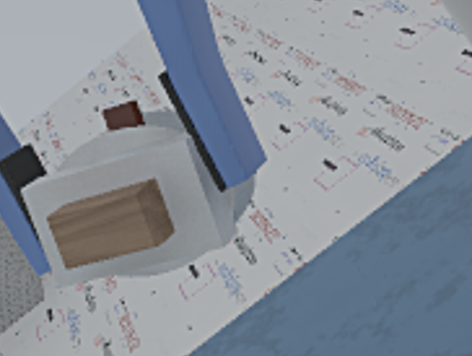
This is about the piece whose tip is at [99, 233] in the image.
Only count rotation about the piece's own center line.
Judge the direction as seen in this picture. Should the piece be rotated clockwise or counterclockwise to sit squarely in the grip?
counterclockwise
